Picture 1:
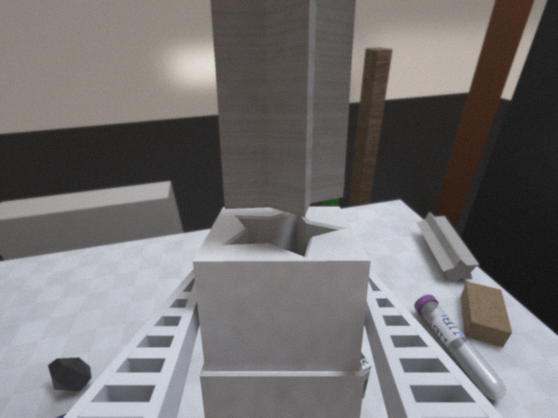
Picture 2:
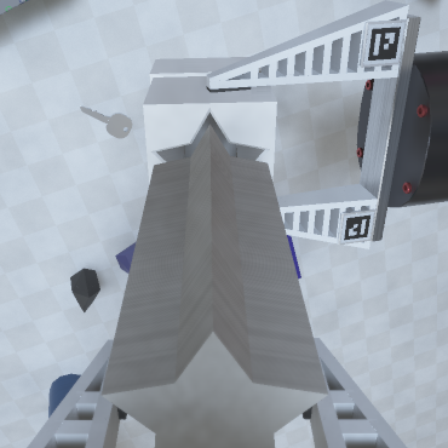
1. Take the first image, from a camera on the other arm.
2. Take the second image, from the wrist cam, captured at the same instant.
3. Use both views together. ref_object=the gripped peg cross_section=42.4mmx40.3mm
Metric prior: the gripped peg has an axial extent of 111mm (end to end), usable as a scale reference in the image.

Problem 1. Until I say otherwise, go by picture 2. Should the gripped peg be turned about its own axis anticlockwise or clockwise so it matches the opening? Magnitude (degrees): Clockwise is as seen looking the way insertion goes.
0°
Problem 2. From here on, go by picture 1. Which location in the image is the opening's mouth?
(281, 228)
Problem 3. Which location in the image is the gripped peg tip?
(281, 197)
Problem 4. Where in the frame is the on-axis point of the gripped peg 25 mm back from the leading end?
(280, 125)
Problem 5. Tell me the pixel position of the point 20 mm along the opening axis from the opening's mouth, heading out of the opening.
(281, 175)
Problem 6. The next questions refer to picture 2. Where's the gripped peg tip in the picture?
(210, 180)
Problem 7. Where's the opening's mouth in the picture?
(210, 168)
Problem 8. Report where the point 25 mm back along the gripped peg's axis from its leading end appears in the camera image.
(211, 211)
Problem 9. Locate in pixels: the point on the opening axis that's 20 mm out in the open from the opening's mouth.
(210, 189)
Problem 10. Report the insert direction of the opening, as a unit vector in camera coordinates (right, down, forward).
[0.02, -0.50, 0.87]
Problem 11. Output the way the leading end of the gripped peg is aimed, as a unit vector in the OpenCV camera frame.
[0.02, -0.50, 0.87]
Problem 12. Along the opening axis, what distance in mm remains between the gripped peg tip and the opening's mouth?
12.1 mm
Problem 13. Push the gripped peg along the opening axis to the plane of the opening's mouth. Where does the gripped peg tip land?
(210, 168)
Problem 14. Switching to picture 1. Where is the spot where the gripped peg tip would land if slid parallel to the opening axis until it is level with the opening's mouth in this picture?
(281, 228)
